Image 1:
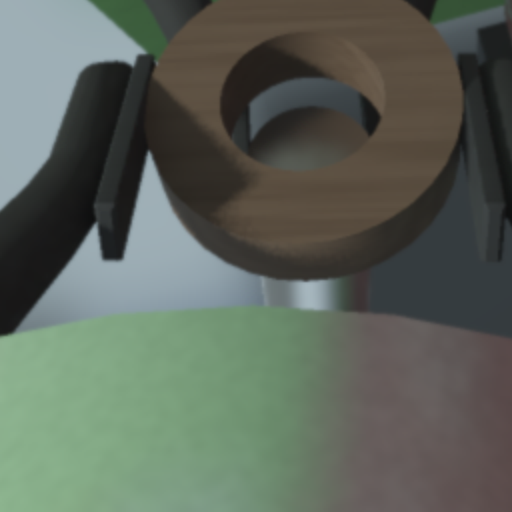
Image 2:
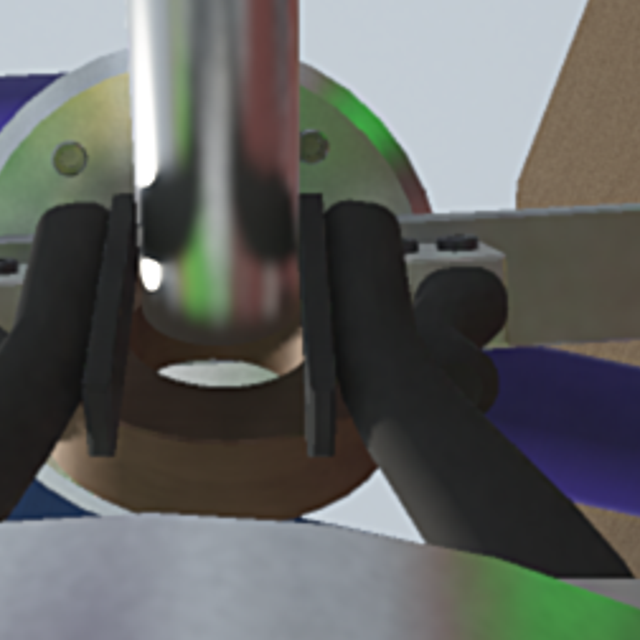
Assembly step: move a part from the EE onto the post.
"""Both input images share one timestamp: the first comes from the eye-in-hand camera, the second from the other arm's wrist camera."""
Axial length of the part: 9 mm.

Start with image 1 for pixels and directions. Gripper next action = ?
Swing the part's rear end 3° to the right, pivoting on its leading end. Then slide it straight on.
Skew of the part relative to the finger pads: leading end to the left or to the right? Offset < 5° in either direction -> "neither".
neither
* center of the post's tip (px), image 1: (311, 160)
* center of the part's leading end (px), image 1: (308, 142)
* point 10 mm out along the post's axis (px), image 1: (308, 113)
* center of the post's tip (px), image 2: (221, 302)
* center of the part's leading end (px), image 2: (219, 332)
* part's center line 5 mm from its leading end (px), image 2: (218, 375)
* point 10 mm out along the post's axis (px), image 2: (223, 389)
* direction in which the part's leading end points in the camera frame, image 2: [0.03, -0.90, -0.44]
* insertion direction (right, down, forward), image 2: [-0.03, -0.90, -0.43]
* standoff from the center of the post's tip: 2.9 mm
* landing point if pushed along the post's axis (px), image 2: (219, 306)
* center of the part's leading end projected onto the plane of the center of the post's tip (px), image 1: (309, 155)
